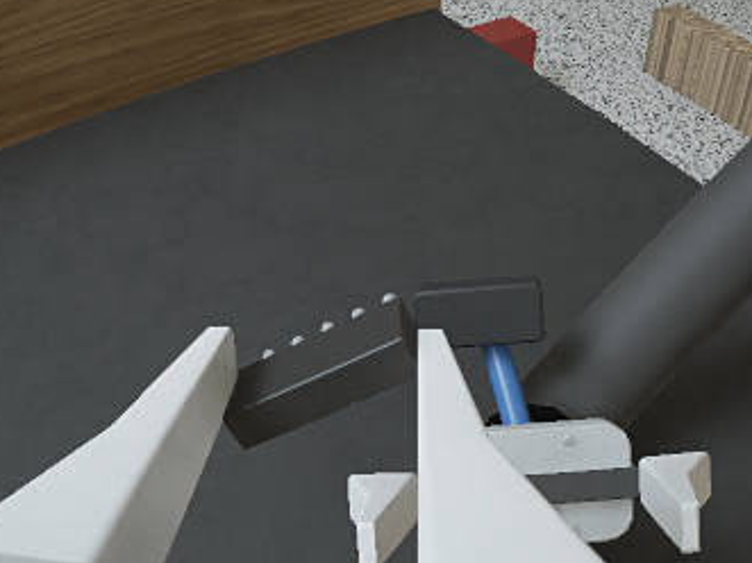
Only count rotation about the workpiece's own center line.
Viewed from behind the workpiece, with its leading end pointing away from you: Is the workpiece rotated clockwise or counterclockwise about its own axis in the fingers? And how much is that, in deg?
counterclockwise, 26°
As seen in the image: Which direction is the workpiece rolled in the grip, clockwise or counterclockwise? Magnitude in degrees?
counterclockwise, 26°
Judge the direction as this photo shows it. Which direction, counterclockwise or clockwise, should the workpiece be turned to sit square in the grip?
clockwise
